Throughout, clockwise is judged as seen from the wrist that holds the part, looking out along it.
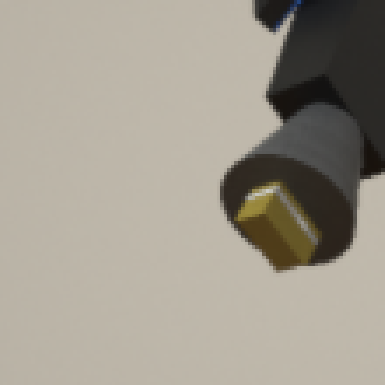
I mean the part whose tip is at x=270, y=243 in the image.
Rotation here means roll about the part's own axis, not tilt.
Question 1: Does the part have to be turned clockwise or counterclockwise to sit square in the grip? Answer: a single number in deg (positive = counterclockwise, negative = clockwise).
-21
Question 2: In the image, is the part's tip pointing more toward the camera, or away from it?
Toward
